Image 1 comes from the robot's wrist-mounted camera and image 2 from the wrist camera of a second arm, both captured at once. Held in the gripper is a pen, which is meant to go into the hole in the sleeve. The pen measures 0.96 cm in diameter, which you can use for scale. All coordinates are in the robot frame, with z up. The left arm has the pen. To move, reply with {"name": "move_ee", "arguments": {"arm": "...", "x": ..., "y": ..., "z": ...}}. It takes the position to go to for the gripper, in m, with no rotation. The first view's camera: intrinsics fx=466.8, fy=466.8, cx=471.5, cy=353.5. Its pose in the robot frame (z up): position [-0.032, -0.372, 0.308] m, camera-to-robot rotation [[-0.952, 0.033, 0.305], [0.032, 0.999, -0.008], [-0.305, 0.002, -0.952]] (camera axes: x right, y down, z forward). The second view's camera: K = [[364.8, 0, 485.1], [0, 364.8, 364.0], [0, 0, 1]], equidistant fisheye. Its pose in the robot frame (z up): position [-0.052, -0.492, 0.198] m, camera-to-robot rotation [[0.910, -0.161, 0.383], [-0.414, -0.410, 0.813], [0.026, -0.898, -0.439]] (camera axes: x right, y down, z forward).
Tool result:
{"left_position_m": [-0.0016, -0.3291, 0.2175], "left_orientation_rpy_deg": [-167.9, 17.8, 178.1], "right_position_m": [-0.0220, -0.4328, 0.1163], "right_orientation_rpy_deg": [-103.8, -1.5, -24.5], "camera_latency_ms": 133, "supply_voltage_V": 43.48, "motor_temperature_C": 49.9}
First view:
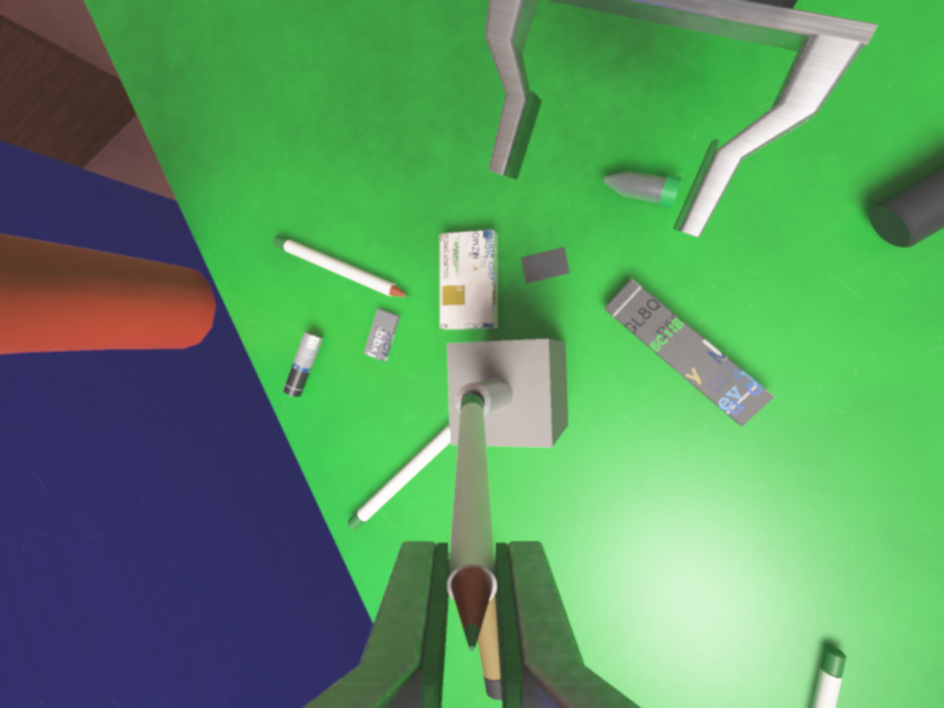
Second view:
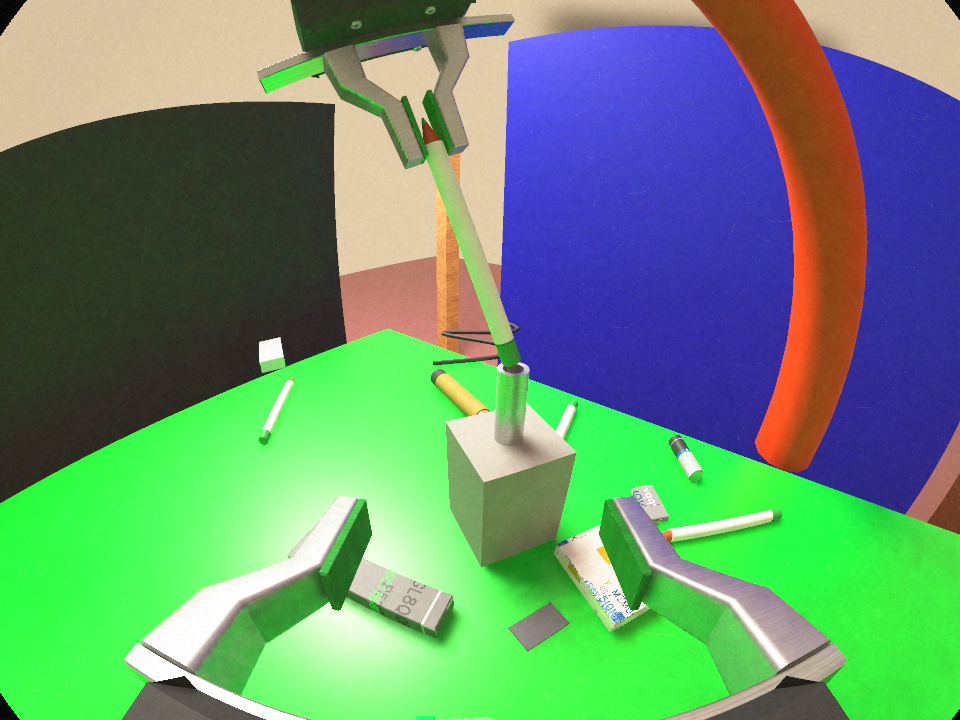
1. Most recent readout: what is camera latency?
133 ms
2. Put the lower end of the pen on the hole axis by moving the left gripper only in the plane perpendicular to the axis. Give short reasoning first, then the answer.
Now at [-0.0016, -0.3291, 0.2175]
Move by [0.0004, -0.0007, 0.0000]
x: -0.0016 + 0.0004 = -0.0012
y: -0.3291 - 0.0007 = -0.3298
z: 0.2175 + 0.0000 = 0.2175
Answer: {"name": "move_ee", "arguments": {"arm": "left", "x": -0.0012, "y": -0.3298, "z": 0.2175}}
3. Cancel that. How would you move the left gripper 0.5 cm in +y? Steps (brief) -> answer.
Now at [-0.0016, -0.3291, 0.2175]
Move by [0.0000, 0.0050, 0.0000]
x: -0.0016 + 0.0000 = -0.0016
y: -0.3291 + 0.0050 = -0.3241
z: 0.2175 + 0.0000 = 0.2175
Answer: {"name": "move_ee", "arguments": {"arm": "left", "x": -0.0016, "y": -0.3241, "z": 0.2175}}
